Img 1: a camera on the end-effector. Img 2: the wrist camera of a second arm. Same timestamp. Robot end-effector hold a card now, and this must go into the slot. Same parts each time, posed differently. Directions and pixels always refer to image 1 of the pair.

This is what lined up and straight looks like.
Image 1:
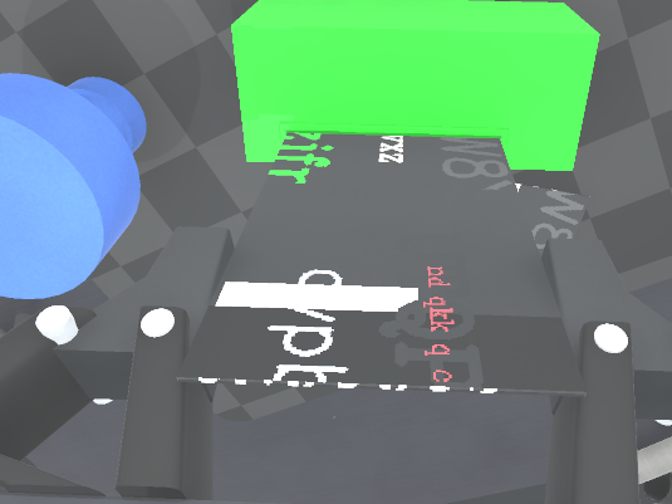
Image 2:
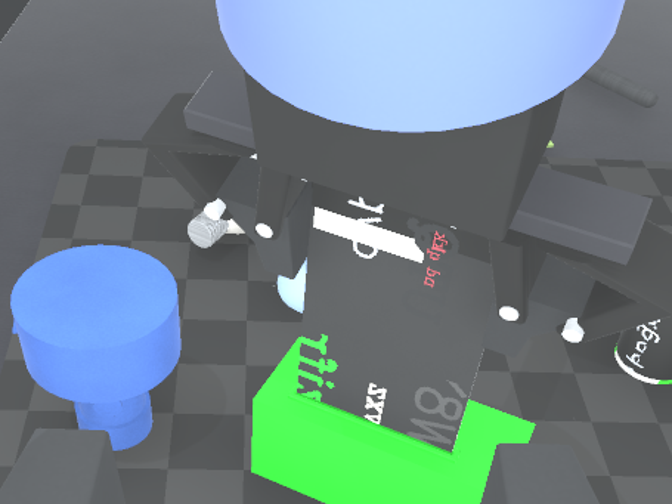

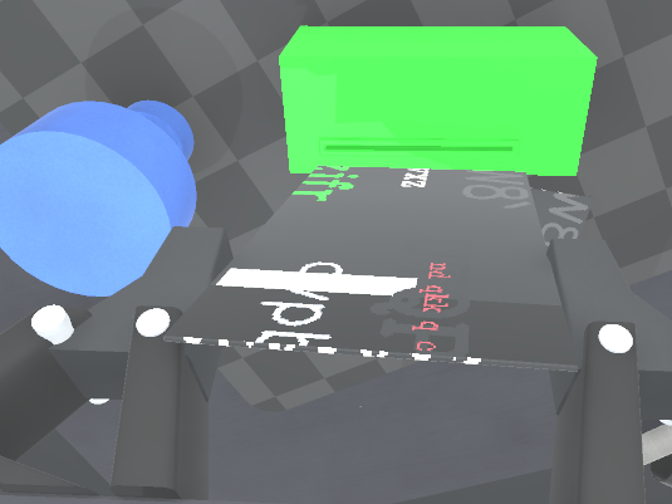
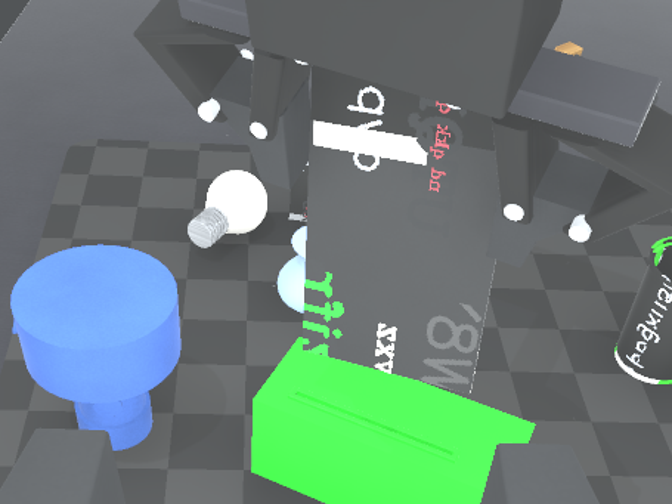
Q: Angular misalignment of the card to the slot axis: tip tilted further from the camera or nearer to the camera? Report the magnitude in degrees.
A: further, 9°
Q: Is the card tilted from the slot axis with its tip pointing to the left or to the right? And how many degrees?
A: right, 6°
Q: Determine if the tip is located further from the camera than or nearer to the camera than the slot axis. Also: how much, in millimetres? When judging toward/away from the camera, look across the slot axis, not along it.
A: nearer, 2.7 mm
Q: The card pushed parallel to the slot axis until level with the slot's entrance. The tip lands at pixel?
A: (418, 140)
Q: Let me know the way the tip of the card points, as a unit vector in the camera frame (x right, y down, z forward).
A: [0.14, -0.37, 0.92]

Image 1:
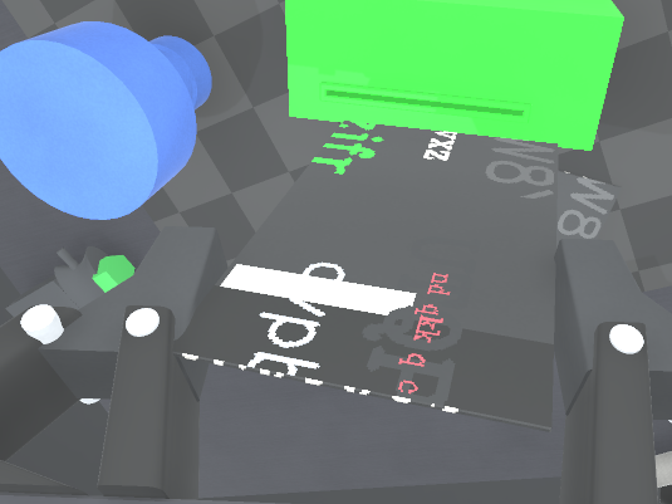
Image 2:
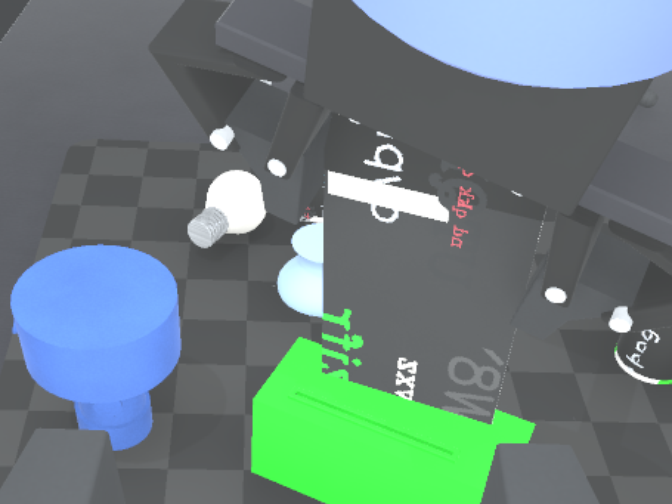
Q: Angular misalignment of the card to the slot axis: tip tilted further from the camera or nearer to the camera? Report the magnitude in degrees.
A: nearer, 3°
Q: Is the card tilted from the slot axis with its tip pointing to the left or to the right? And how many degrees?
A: right, 3°
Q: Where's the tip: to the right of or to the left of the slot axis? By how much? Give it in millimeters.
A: right, 8.7 mm
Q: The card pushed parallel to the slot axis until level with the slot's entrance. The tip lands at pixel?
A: (453, 110)
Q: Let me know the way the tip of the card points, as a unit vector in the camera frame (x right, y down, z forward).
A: [0.25, -0.54, 0.81]

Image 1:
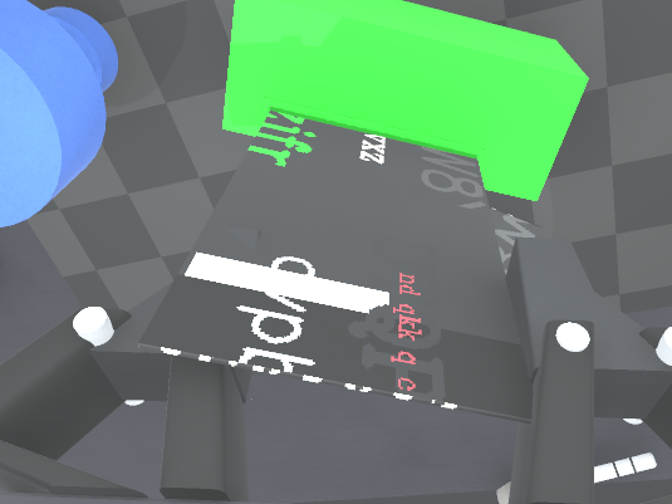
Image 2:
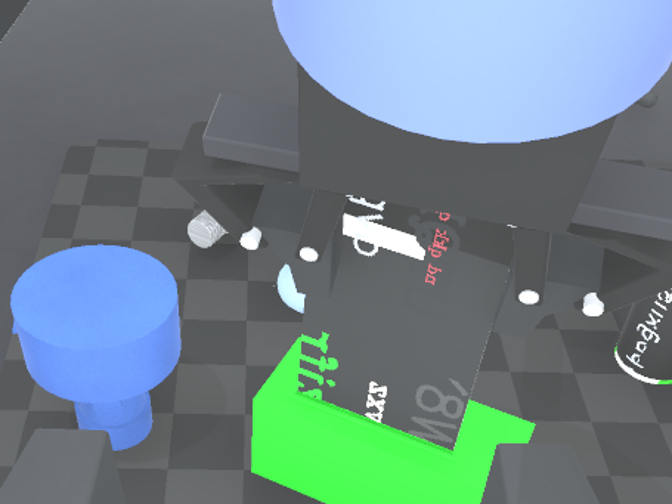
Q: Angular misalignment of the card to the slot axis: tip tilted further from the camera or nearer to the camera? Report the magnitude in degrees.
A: 0°
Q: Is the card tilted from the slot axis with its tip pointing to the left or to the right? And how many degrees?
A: 0°
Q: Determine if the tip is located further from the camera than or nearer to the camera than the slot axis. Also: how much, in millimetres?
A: further, 0.1 mm
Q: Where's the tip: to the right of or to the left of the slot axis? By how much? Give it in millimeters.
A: right, 0.2 mm
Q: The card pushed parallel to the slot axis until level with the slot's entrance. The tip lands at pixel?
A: (375, 134)
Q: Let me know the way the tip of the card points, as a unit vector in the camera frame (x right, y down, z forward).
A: [0.03, -0.52, 0.85]

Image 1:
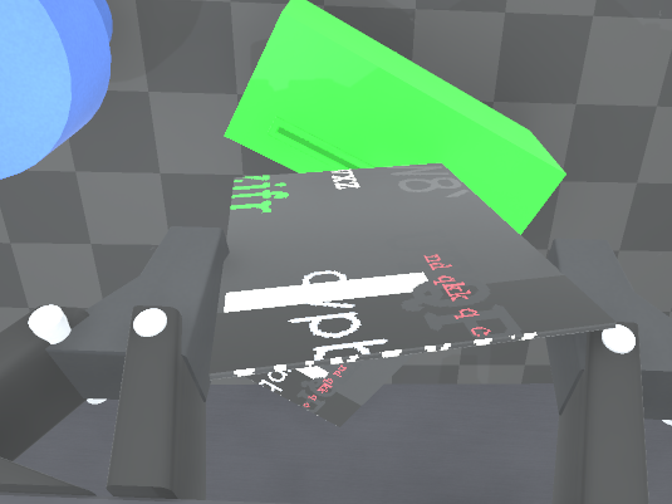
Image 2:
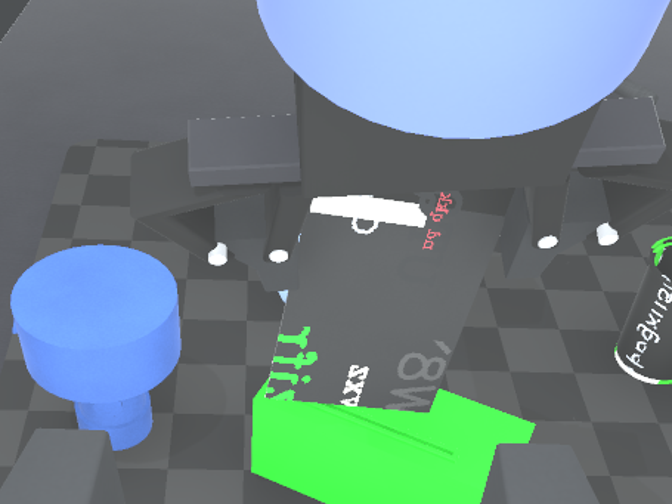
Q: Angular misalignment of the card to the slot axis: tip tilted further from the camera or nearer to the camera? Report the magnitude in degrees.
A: further, 6°
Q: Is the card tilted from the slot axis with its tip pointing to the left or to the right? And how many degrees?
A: left, 8°
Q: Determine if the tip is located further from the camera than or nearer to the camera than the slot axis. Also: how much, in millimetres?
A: nearer, 3.4 mm
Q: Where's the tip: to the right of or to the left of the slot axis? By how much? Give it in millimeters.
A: left, 7.8 mm
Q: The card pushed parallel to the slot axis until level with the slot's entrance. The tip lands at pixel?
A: (341, 165)
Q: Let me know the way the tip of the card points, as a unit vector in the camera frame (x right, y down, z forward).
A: [-0.19, -0.37, 0.91]
